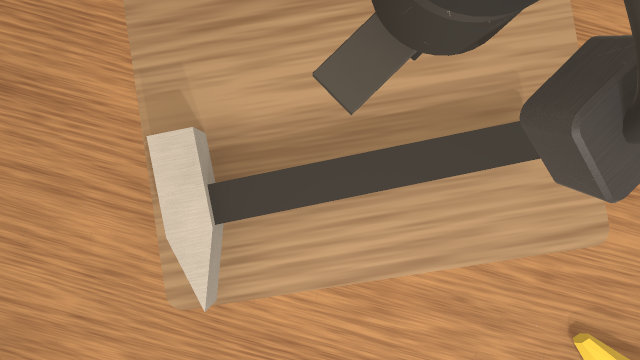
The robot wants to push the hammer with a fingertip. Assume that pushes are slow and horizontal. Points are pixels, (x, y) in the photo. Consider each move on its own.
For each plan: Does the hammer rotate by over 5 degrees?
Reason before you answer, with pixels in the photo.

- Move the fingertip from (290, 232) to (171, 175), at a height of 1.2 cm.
Center of mass: (212, 199)
Looking along the push, its line passes 0.2 cm right of the center of mass.
The fingertip meets that side 53° from head-on, so it slides along it, and the force ends up right of the center of mass.
That turns it counterclockwise.
Answer: Yes

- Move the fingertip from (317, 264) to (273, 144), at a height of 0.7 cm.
Center of mass: (212, 199)
Looking along the push, its line passes 4.9 cm right of the center of mass.
Pushing on the right turns it counterclockwise.
Answer: Yes

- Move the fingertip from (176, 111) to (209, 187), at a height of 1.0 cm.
Center of mass: (212, 199)
The line of the push goes through the center of mass.
That leaves almost no lever to turn it.
Answer: No
